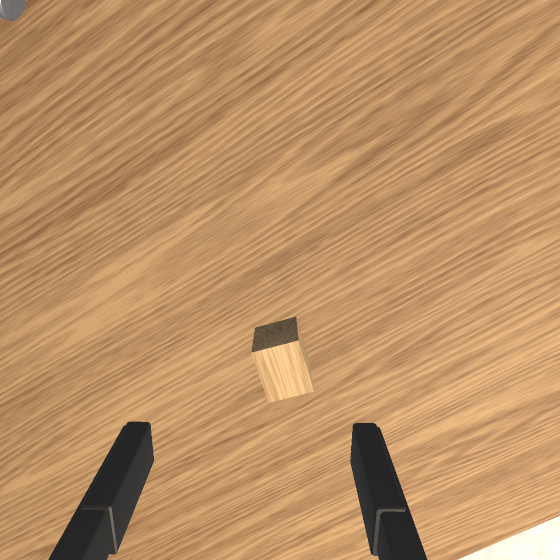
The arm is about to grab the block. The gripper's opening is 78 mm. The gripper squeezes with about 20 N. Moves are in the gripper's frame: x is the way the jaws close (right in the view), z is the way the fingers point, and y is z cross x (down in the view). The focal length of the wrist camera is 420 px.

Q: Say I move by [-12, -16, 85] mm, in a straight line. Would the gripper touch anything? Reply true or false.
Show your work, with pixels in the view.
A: Path of the gripper's tip: [252, 442] to [239, 320]
Height above the table: 119 mm to 34 mm
Nothing is in the way.
Answer: false

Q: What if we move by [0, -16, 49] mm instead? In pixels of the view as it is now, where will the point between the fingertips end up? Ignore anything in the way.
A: [257, 350]

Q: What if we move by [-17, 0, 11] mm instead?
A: [212, 424]

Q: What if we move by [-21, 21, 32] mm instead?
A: [213, 434]

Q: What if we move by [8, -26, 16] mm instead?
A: [272, 363]

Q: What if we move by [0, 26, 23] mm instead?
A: [255, 455]

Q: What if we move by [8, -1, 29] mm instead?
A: [272, 398]

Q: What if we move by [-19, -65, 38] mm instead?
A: [211, 256]

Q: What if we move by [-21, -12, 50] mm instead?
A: [216, 355]
